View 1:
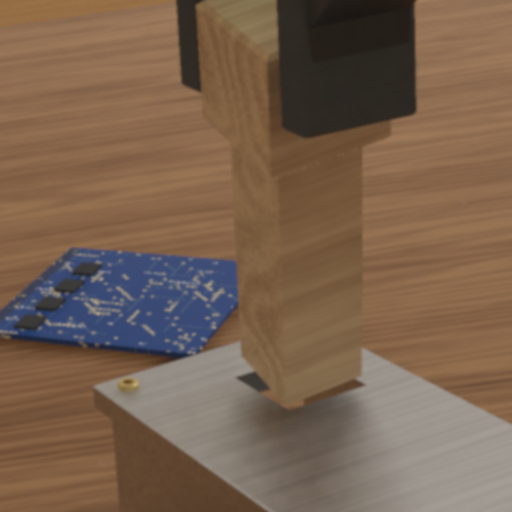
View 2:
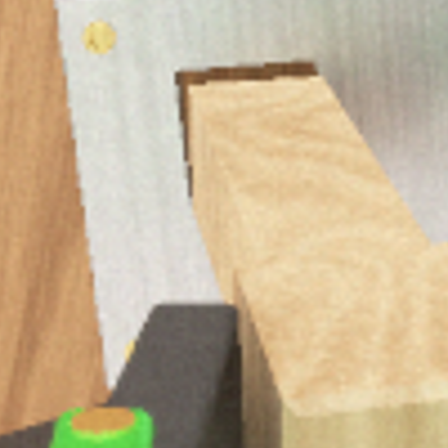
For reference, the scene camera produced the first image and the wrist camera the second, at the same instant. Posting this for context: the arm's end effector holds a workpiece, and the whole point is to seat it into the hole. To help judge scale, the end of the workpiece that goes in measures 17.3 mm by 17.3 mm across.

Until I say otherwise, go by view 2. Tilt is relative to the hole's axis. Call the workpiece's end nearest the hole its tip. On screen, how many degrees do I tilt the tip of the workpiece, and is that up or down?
8°, down
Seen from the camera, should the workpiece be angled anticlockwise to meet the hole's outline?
Yes
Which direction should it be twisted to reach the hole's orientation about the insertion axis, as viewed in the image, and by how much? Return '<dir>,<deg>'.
counterclockwise,5
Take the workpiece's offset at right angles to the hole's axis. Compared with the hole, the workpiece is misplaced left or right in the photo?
Right
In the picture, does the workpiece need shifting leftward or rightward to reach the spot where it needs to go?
It needs shifting leftward.
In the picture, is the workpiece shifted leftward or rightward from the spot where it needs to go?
It's shifted rightward.
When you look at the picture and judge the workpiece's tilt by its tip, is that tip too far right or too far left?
The tip is too far left.
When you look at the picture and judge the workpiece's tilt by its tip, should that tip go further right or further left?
The tip should go further right.
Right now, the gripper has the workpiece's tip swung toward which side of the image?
Left
